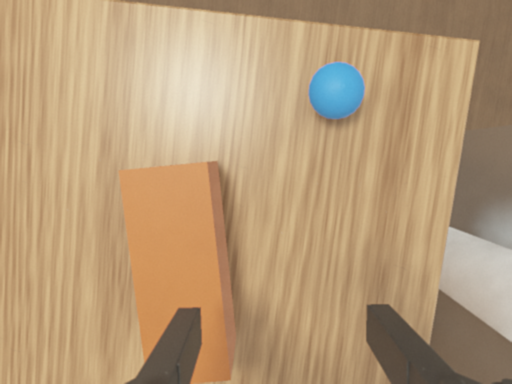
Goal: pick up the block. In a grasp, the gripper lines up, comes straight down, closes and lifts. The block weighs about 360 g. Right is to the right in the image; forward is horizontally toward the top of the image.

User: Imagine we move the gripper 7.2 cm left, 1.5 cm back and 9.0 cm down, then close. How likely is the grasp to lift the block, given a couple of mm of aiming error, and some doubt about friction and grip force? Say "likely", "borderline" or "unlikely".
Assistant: unlikely

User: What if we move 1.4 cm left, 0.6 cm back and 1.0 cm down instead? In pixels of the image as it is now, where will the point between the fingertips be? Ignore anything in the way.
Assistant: (251, 325)

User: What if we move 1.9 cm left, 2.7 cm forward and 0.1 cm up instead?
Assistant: (240, 265)

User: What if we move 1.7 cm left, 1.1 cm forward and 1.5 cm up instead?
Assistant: (243, 314)

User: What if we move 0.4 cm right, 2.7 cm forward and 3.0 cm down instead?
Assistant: (287, 248)

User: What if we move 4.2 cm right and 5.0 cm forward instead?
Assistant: (381, 211)

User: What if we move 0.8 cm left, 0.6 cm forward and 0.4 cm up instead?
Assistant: (264, 315)

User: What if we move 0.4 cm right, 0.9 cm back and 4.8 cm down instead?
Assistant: (284, 300)

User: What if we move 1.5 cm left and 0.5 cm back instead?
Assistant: (249, 333)
